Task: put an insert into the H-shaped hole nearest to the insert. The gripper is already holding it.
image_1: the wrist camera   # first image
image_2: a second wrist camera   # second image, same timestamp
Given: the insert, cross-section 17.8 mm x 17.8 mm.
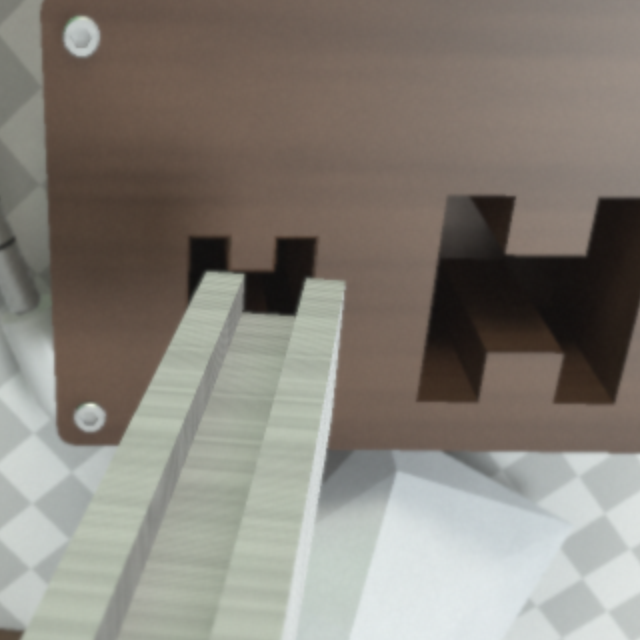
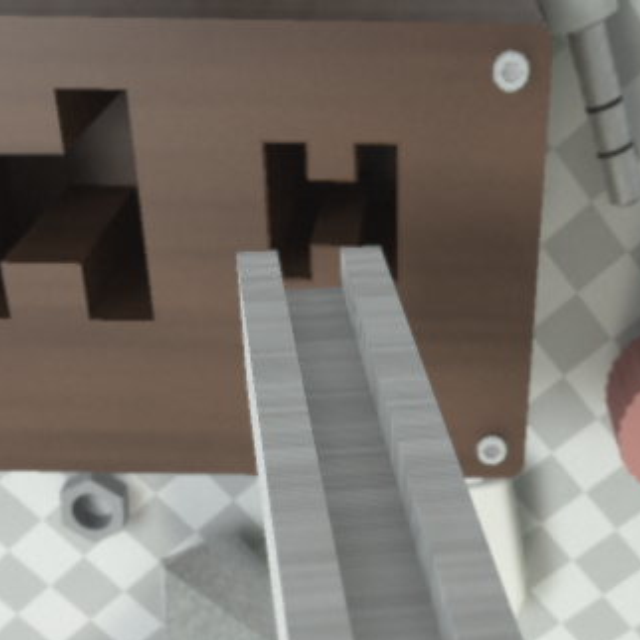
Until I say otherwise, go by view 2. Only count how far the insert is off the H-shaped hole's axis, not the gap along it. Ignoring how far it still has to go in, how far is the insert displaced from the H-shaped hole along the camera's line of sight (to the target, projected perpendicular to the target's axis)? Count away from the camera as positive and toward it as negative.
+5.0 mm
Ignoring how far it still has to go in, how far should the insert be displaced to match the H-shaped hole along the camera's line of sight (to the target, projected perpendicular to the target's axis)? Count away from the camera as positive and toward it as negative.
-5.0 mm
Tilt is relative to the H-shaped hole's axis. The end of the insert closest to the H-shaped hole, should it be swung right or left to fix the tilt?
It should be swung right.
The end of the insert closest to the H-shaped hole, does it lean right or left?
It leans left.
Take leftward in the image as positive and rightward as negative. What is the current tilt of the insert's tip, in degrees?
10°
